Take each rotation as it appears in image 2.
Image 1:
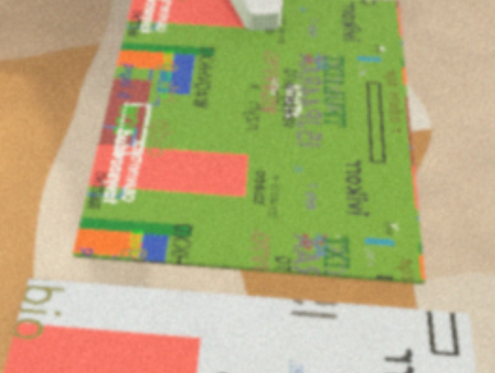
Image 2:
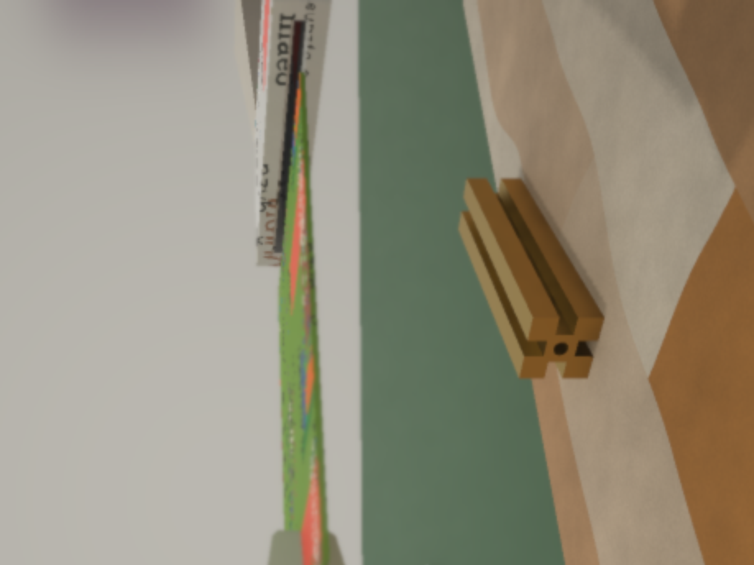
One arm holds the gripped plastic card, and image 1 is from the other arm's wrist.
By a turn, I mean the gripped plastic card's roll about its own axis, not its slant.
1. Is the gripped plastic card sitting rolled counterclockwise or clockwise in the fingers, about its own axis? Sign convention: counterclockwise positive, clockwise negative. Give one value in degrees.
0.0
